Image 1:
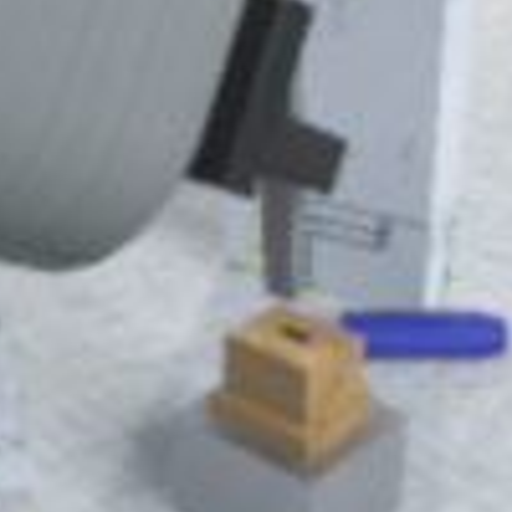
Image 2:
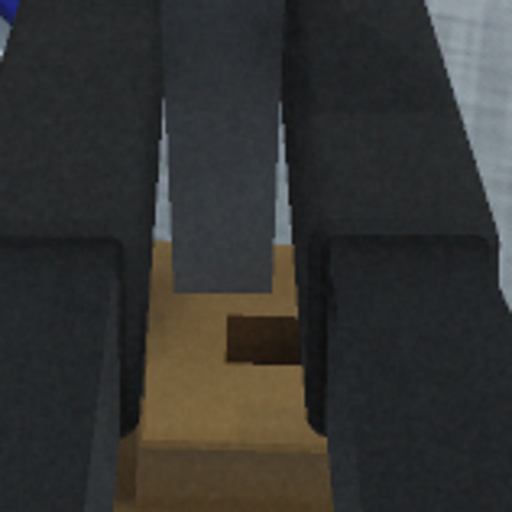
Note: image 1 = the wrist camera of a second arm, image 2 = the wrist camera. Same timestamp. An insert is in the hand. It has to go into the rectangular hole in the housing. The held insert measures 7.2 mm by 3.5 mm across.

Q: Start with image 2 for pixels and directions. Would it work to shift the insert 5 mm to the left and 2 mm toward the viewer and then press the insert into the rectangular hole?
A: Not yet. That move goes the wrong way. Swing the insert's back end 2° to the right, pivoting on its tip. Shift the insert 5 mm to the right and 2 mm toward the viewer. Then guide it straight in.
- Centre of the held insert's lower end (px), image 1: [283, 294]
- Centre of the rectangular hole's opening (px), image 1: [293, 334]
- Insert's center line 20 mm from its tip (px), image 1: [282, 197]
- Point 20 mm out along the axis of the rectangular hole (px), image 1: [296, 239]
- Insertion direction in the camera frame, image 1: [-0.01, 0.86, 0.51]
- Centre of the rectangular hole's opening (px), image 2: [276, 340]
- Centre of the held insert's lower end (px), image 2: [222, 271]
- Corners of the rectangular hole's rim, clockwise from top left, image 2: [226, 314], [325, 318], [327, 366], [225, 363]
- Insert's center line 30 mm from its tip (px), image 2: [222, 30]
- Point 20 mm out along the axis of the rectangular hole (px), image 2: [295, 202]
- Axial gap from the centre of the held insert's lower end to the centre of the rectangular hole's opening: 6 mm
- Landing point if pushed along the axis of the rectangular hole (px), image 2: [219, 310]
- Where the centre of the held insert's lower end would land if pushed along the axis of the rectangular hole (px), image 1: [283, 322]
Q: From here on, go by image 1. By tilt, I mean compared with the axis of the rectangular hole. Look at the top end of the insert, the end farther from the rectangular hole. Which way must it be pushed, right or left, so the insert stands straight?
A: Right
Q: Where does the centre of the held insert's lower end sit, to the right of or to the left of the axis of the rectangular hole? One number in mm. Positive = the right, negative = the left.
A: -2
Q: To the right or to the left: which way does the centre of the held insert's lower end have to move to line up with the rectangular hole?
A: Right
